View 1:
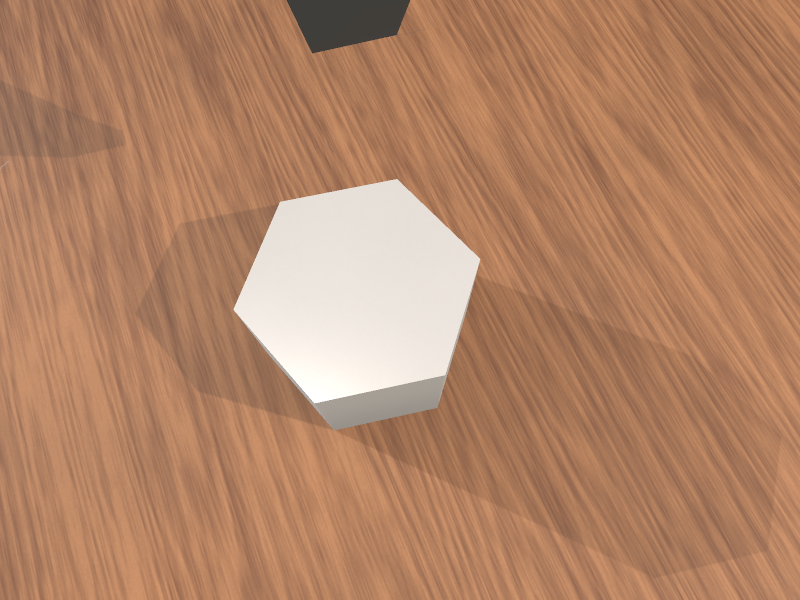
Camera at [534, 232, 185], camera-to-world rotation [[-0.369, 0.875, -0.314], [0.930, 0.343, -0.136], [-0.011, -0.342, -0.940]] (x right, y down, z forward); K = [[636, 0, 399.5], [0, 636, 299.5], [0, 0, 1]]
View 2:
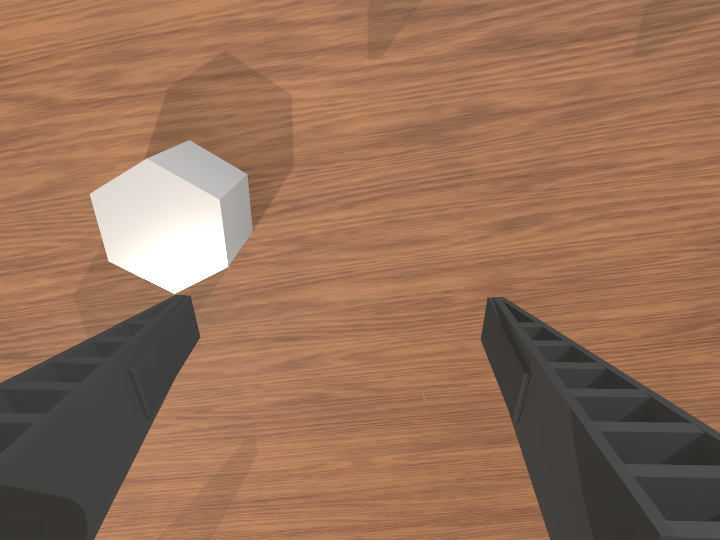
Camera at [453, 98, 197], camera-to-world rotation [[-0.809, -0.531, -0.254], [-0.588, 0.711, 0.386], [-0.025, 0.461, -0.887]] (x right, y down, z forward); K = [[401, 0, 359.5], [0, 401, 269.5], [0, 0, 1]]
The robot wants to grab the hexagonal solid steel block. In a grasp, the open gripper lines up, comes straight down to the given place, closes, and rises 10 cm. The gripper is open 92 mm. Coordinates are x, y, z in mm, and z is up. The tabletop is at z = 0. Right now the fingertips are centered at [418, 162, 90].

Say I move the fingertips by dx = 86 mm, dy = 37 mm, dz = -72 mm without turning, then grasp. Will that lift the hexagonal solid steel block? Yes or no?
Yes
